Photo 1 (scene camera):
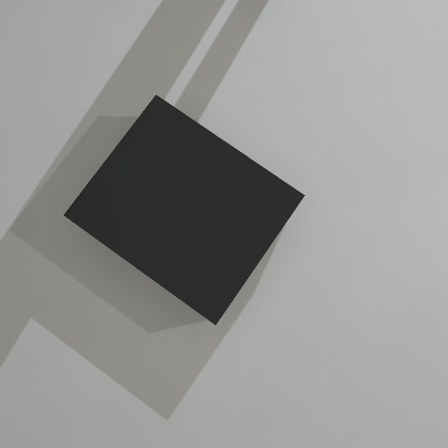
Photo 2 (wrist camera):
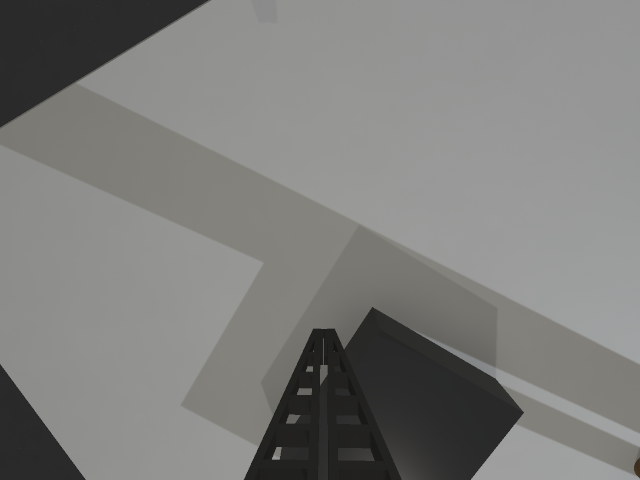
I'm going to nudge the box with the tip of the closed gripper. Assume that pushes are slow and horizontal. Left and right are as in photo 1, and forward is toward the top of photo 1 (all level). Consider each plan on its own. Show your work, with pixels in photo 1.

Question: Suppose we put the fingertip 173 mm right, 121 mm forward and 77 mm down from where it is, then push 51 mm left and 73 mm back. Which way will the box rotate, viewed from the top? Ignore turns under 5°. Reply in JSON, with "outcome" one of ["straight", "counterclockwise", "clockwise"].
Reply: Center of mass: (187, 209)
Path: (254, 116) to (191, 202)
The line of the push goes through the center of mass.
That leaves almost no lever to turn it.
Answer: {"outcome": "straight"}

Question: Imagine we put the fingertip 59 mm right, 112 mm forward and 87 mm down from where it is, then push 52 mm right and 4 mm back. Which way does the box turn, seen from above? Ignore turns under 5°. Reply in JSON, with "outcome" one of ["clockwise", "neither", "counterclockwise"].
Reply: Center of mass: (187, 209)
Path: (120, 131) to (181, 135)
Looking along the push, its line passes 65 mm left of the center of mass.
Pushing on the left turns it clockwise.
Answer: {"outcome": "clockwise"}

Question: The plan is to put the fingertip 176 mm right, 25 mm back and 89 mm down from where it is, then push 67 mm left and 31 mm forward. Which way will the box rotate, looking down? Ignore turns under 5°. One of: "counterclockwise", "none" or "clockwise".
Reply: Center of mass: (187, 209)
Path: (258, 294) to (176, 256)
Looking along the push, its line passes 38 mm left of the center of mass.
Pushing on the left turns it clockwise.
Answer: clockwise

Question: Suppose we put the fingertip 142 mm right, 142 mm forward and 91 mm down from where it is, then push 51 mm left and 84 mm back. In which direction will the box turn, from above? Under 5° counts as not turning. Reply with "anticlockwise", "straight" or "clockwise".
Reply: Center of mass: (187, 209)
Path: (217, 100) to (157, 194)
Looking along the push, its line passes 31 mm right of the center of mass.
Pushing on the right turns it counterclockwise.
Answer: anticlockwise
